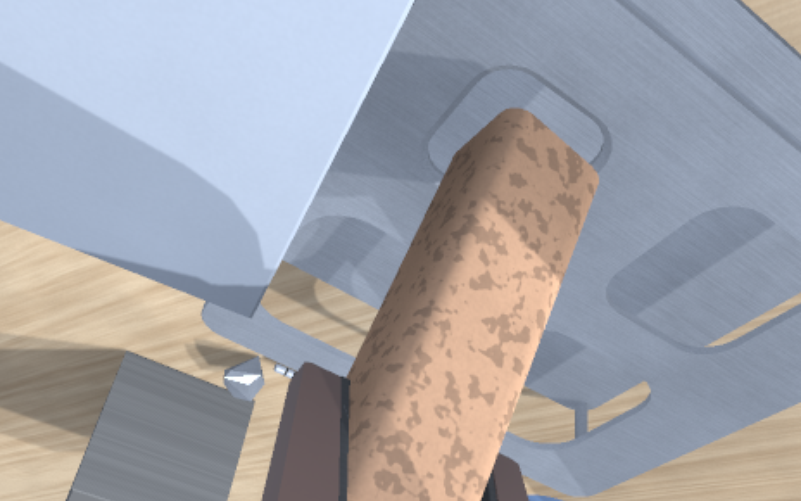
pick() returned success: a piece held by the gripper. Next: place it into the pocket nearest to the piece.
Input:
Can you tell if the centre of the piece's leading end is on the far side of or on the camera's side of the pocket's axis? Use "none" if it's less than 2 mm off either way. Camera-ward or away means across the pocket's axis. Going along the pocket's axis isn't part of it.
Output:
camera's side
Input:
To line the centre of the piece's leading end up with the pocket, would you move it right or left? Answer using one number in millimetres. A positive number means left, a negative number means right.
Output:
2.7
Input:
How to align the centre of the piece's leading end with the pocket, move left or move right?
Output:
left
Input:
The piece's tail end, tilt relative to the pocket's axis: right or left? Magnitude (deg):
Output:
left, 14°
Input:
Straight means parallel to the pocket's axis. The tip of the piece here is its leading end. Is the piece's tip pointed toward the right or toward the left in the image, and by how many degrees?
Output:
Toward the right, 14°
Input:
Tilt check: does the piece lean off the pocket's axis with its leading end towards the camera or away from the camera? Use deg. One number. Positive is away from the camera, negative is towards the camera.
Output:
-5
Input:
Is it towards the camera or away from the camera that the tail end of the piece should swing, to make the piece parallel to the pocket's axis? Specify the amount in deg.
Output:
towards, 5°
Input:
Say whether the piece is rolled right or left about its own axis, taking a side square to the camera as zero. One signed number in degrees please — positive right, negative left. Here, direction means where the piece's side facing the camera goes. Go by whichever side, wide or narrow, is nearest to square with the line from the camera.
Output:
23
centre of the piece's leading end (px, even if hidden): (524, 169)
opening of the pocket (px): (512, 153)
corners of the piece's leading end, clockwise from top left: (449, 160), (517, 100), (604, 178), (530, 226)
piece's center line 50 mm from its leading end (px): (441, 363)
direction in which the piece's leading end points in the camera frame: [0.36, -0.84, 0.40]
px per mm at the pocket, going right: 4.6
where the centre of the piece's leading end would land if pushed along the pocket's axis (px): (526, 140)
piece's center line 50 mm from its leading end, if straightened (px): (508, 362)
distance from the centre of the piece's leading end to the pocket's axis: 4.5 mm
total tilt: 15°
